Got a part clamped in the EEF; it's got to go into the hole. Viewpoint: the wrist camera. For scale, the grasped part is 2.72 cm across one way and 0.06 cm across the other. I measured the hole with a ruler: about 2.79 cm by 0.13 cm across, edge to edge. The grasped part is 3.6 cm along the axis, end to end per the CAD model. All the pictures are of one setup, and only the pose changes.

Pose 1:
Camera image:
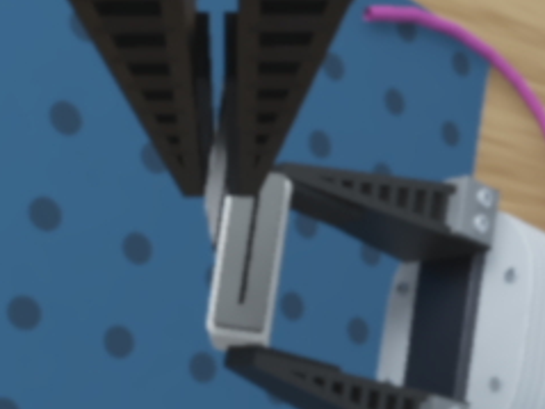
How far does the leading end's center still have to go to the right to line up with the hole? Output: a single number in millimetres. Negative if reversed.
5.3
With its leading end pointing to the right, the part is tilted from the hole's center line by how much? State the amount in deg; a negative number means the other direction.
1
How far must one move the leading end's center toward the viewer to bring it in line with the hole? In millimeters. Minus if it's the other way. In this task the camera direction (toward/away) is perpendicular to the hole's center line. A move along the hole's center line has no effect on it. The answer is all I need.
4.5
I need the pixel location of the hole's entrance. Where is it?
[249, 248]

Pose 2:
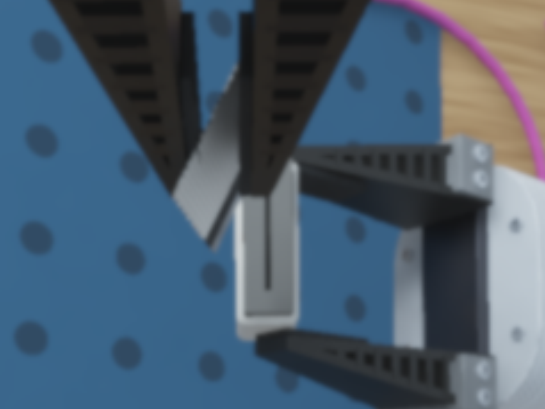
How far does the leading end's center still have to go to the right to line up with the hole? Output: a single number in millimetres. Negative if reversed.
6.8
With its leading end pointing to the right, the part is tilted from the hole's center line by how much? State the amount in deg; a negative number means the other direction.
9
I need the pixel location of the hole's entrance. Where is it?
[268, 234]

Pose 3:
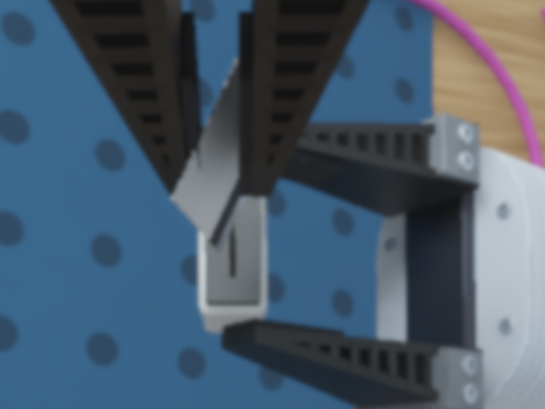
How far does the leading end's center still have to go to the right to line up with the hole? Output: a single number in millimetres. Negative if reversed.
-3.1
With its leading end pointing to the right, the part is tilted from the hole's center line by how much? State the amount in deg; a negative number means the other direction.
12
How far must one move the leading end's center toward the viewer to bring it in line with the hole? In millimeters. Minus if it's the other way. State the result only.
0.8
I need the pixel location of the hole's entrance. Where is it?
[232, 217]

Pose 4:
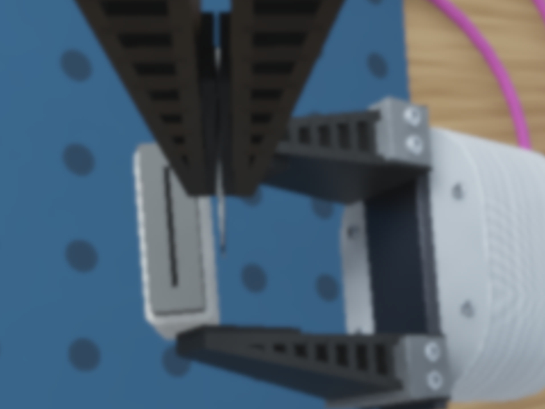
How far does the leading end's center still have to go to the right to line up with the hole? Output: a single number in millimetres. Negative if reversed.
-13.2
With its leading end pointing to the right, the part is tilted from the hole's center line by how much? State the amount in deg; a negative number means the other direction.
-2
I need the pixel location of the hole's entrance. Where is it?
[170, 226]

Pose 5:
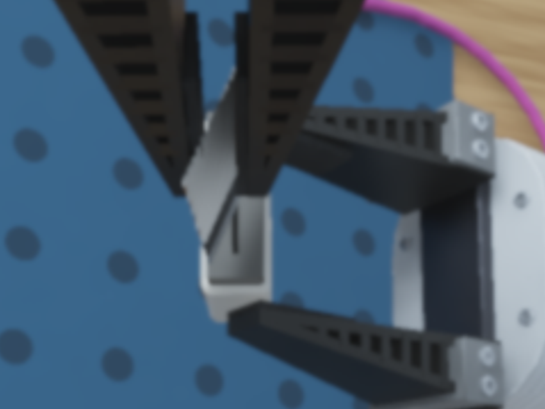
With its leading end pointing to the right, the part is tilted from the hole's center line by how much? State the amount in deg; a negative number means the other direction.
2
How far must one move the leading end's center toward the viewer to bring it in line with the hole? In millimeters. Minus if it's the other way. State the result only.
-6.2
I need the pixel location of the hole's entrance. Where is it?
[234, 193]
